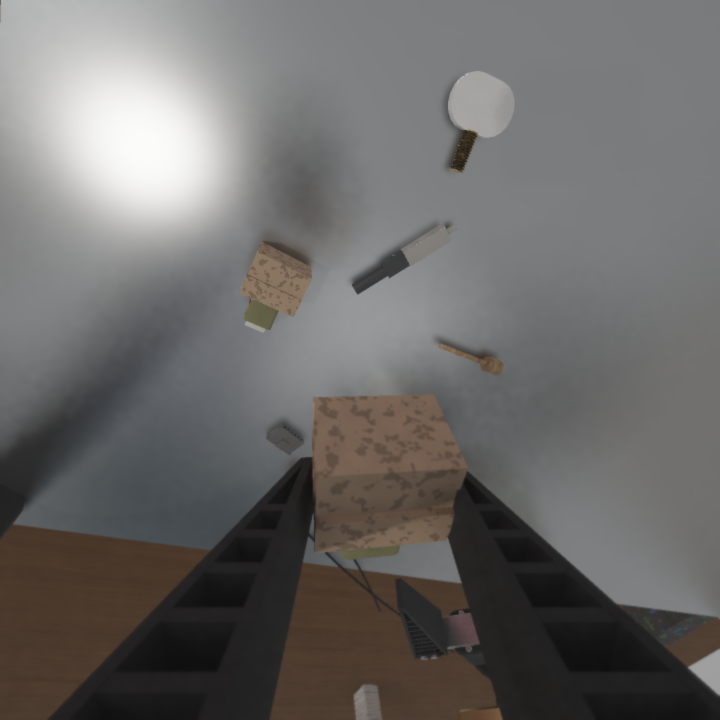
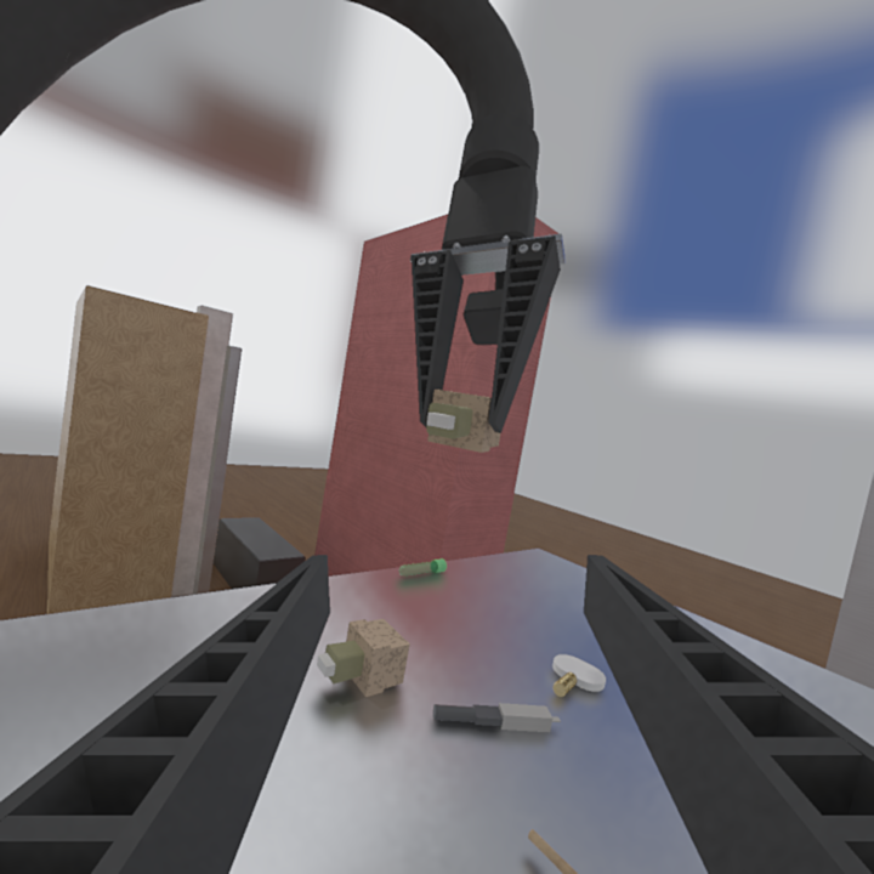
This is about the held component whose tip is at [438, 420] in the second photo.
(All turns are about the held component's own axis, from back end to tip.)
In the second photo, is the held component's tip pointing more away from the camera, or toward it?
toward
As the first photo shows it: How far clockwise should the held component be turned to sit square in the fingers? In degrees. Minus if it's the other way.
8
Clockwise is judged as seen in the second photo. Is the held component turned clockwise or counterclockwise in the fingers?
clockwise
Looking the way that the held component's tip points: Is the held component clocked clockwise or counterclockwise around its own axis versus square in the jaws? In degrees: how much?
8° counterclockwise
